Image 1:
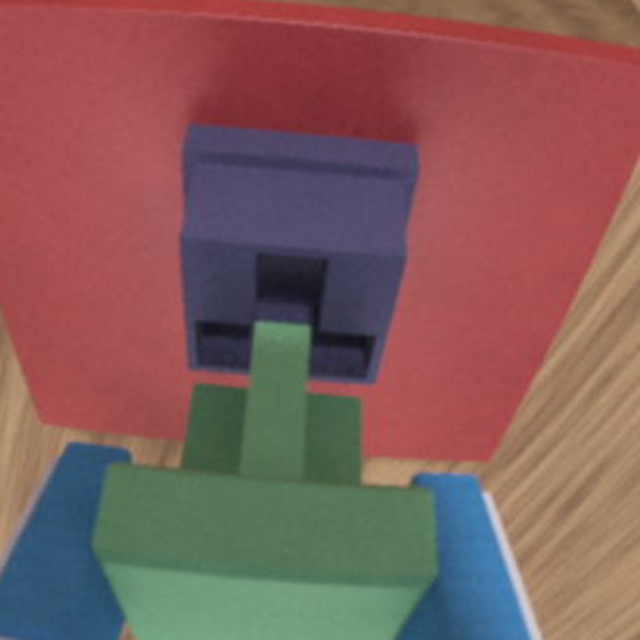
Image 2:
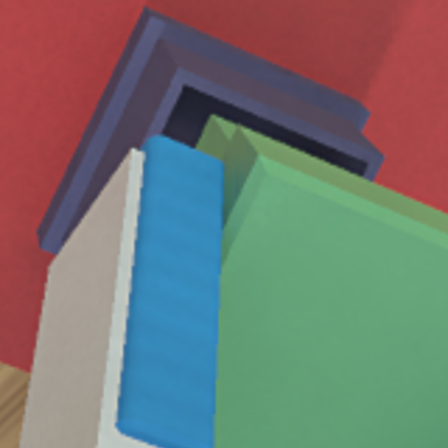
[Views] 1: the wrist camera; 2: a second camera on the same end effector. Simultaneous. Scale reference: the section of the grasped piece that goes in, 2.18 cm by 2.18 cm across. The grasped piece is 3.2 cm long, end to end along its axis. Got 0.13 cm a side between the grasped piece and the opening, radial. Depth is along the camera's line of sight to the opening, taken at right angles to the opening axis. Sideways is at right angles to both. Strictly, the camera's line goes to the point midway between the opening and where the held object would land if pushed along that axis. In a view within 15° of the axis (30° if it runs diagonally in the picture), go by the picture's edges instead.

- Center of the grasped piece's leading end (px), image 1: (278, 373)
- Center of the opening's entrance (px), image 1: (286, 319)
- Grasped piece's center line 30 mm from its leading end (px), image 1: (261, 602)
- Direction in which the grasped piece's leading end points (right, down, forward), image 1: [0.03, -0.70, 0.71]
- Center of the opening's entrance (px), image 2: (232, 220)
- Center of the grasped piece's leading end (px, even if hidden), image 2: (254, 239)
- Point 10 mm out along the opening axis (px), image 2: (252, 254)
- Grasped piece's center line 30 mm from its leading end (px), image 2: (331, 367)
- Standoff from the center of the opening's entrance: 7.9 mm
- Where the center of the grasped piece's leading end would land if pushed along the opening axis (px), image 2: (239, 213)
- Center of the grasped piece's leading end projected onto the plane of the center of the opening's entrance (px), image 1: (283, 324)
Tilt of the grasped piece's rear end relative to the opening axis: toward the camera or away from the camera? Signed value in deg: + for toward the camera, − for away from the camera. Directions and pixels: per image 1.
0
